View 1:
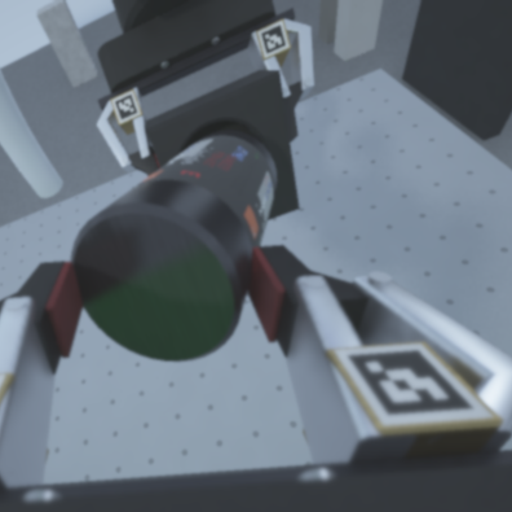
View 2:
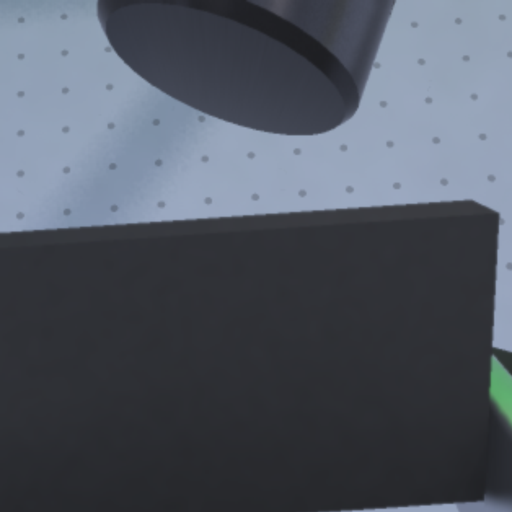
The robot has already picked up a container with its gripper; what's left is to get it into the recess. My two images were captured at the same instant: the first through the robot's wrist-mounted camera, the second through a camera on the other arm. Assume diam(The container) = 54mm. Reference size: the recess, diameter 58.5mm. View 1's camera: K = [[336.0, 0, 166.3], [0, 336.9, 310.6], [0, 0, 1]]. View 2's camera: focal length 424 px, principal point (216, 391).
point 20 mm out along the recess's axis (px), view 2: (219, 157)
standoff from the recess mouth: 32.8 mm
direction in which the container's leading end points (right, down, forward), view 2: [-0.29, 0.91, 0.29]
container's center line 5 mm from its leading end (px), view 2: (234, 56)
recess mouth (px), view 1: (222, 173)
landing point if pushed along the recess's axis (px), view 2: (237, 249)
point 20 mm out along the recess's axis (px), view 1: (228, 181)
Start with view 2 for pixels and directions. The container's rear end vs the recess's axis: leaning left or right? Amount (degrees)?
right, 20.9°
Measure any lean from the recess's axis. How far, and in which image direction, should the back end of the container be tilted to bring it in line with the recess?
20.9° to the left
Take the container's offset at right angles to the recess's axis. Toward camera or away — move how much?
3.0 mm away from the camera.
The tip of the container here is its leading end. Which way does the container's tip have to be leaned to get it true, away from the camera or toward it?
Toward
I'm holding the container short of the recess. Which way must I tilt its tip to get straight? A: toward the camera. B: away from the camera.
A
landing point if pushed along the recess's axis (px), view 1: (217, 169)
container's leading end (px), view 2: (227, 84)
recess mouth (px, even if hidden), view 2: (225, 252)
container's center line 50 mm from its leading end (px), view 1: (205, 215)
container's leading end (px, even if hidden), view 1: (226, 184)
